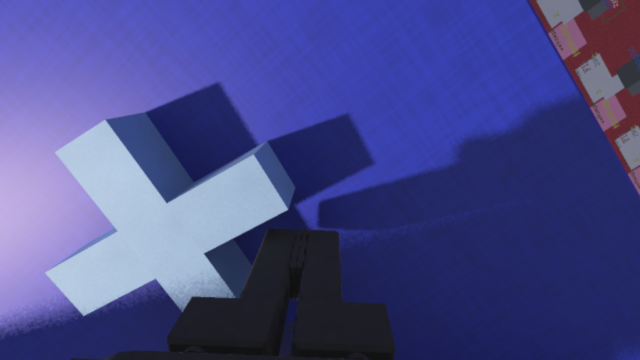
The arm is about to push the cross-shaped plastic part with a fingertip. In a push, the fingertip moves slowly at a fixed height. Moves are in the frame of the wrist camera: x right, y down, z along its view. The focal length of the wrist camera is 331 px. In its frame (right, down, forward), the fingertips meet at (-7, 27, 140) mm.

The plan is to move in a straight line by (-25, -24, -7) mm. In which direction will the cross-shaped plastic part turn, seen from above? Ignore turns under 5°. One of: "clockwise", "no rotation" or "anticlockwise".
anticlockwise
